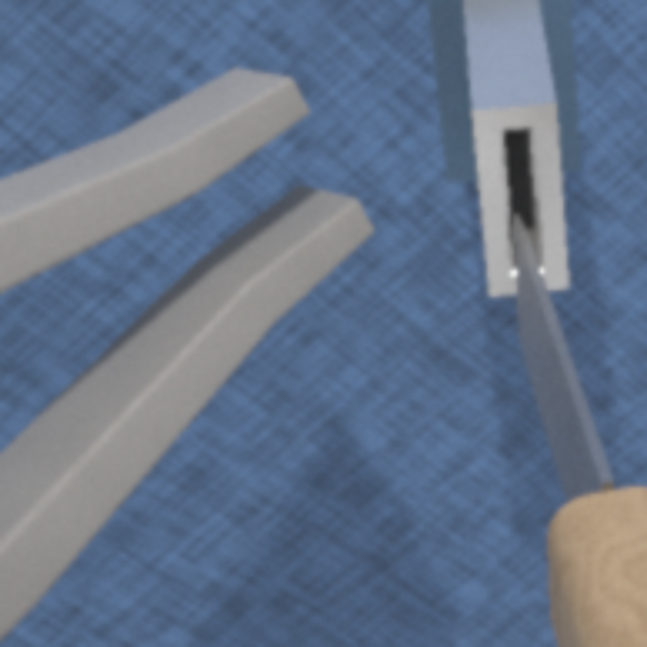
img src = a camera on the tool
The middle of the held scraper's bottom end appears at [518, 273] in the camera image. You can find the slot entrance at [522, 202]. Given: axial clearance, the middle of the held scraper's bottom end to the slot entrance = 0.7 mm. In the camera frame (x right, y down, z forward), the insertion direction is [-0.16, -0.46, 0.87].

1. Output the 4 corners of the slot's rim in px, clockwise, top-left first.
[503, 133], [529, 131], [540, 268], [515, 271]
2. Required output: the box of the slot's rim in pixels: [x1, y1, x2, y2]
[503, 131, 540, 271]
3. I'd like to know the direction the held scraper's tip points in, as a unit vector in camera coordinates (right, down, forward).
[-0.26, -0.41, 0.87]
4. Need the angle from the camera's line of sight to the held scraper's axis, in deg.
32 deg
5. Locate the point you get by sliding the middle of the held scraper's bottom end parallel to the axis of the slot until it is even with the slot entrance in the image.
[517, 270]
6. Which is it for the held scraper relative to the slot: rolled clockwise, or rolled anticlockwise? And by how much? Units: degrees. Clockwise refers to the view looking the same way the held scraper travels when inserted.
clockwise, 2 deg
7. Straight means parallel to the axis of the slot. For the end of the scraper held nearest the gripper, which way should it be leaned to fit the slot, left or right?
left
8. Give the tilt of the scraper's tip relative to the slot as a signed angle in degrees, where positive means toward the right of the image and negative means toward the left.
-6°
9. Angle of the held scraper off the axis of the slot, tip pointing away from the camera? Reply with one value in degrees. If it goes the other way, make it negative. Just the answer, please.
2
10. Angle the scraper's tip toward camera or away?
toward
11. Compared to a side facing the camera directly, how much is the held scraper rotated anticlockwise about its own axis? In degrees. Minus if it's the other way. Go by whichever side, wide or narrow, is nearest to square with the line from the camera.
-13
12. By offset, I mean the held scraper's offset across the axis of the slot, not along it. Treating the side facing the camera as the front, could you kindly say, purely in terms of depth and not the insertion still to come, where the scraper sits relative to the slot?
Behind it
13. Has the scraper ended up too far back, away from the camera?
Yes
